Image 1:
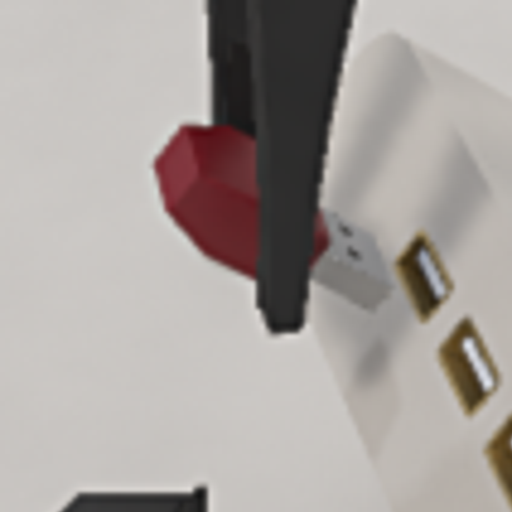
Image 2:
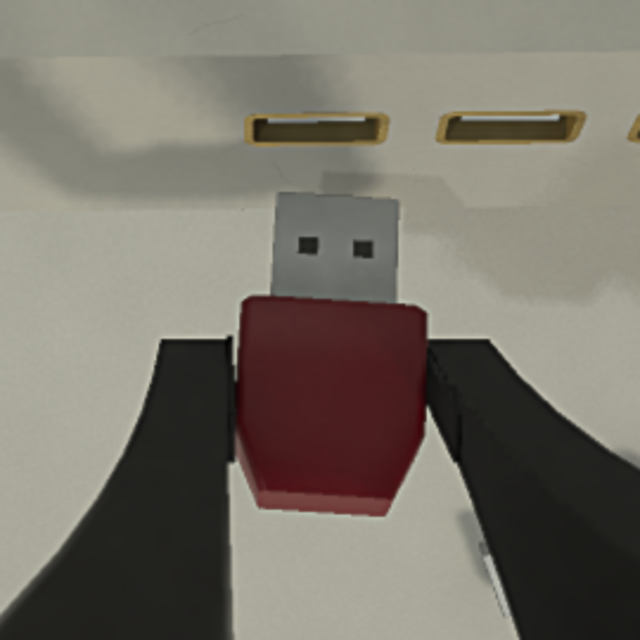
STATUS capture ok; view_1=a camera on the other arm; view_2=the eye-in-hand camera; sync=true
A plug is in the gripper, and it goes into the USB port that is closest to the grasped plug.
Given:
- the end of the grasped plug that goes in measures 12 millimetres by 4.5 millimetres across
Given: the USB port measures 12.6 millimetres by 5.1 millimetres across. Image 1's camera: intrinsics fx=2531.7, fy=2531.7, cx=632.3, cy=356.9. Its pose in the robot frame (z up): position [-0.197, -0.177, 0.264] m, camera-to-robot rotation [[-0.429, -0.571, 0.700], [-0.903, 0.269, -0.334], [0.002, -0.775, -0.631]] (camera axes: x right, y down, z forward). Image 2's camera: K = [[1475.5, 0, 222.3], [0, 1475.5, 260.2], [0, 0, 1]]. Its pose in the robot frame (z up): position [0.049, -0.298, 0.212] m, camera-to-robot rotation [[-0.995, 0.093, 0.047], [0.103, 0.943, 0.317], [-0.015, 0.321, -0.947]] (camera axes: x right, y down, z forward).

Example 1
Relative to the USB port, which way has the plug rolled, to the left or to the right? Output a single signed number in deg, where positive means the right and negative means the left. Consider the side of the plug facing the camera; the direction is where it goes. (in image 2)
1

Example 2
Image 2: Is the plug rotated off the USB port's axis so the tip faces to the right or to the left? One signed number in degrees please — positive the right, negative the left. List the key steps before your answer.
Tip at (336, 203)
30 mm back along its center line: (323, 501)
If it were straight, that would be at (346, 502)
The difference has a component of 22.7 px to the left
At about 11.02 px/mm, that's 22.7 / 11.02 = 2.1 mm
Its tail end leans asin(2.1 / 30) = 4° that way, so its tip points to the right
Answer: 4

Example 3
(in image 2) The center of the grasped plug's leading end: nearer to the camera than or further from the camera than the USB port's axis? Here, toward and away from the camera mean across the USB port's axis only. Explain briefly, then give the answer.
Image 2: tip at (336, 203), USB port at (316, 129)
Image 1: tip at (374, 274), USB port at (423, 276)
Let g be the gap along the axis, d the offset away from image 2's camera, and s the offset to the right in image 2
s ≈ 1.8 mm
In image 2 it looks 7.4 mm out along the axis: 0.88 g + 0.47 d = 7.4
In image 1 it looks 2.4 mm across the axis (down is positive): 0.94 d + 0.33 s = 2.4
Solving: g = 7.4 mm, d = 1.9 mm
Answer: Further
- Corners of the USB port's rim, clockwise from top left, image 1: (420, 233), (449, 290), (425, 320), (397, 263)
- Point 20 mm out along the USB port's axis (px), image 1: (299, 215)
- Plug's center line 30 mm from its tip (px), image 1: (177, 168)
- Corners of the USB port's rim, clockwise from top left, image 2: (252, 118), (381, 116), (377, 140), (252, 142)
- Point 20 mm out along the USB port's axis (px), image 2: (321, 317)
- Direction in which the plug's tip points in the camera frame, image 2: [0.07, -0.92, 0.39]
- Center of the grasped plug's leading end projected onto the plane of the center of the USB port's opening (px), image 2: (334, 138)
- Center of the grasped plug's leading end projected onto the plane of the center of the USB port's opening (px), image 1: (418, 295)
